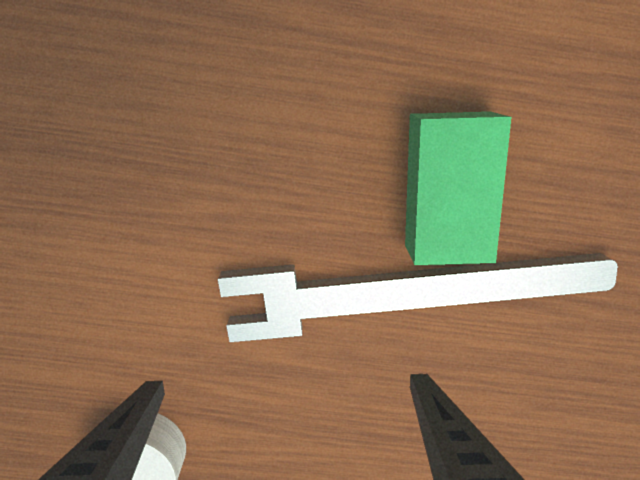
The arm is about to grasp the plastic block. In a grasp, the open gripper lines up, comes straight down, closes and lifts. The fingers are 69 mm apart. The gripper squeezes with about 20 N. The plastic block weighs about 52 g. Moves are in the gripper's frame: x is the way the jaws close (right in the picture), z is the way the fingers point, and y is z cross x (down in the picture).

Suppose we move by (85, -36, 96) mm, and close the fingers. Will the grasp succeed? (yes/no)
yes

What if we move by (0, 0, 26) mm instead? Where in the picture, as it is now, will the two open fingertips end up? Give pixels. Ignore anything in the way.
(186, 338) and (395, 333)

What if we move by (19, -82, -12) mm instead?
(184, 78) and (532, 69)
